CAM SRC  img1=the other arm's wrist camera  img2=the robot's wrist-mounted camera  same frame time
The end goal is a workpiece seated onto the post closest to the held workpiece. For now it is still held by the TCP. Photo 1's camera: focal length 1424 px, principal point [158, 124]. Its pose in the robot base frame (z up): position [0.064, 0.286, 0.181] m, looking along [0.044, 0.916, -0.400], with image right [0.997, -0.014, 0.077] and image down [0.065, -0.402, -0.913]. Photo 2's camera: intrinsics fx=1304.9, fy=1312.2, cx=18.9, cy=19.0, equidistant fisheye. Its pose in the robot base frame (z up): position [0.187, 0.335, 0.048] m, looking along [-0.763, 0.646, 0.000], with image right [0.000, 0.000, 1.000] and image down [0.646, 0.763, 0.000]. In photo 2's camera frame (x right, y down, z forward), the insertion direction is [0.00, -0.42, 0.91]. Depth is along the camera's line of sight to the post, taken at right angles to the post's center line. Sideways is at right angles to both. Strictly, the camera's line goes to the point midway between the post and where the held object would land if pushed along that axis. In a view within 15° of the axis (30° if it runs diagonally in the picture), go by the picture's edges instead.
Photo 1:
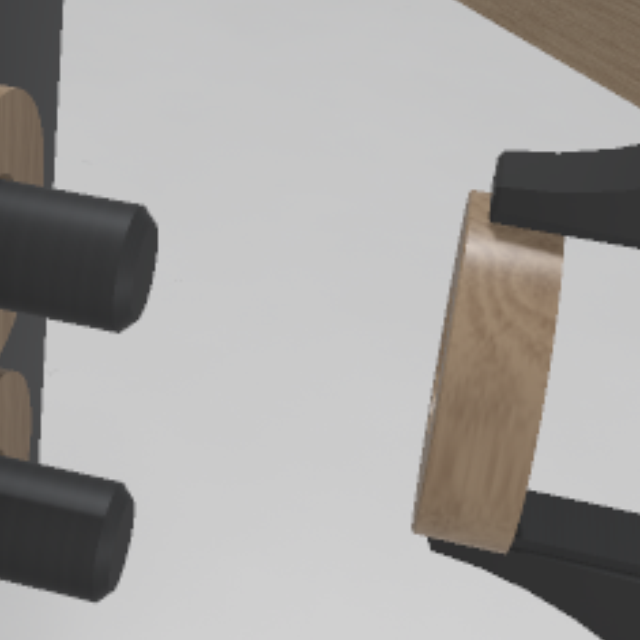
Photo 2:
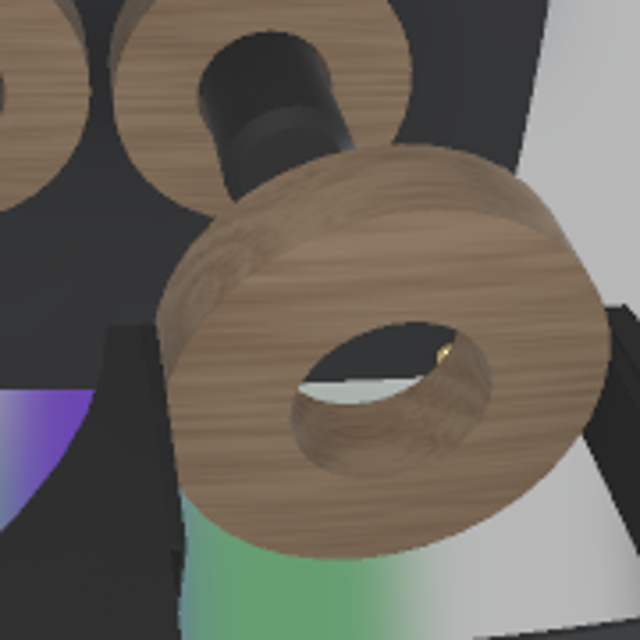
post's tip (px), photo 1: [145, 271]
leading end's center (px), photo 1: [440, 358]
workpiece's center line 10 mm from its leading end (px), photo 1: [519, 374]
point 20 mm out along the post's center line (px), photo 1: [287, 299]
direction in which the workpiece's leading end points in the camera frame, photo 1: [-0.97, -0.17, 0.20]
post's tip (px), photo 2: [292, 174]
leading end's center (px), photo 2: [367, 330]
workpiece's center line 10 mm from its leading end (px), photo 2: [389, 394]
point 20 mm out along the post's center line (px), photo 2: [322, 263]
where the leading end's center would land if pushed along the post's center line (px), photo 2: [295, 129]
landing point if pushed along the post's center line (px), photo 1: [132, 297]

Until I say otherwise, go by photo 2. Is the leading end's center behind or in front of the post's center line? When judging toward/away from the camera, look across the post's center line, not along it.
in front

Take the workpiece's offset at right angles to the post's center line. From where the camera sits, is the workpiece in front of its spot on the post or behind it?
in front

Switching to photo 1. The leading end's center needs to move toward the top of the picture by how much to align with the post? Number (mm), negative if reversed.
4

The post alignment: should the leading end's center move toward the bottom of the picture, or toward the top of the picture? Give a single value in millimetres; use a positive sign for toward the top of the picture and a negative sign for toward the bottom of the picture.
4
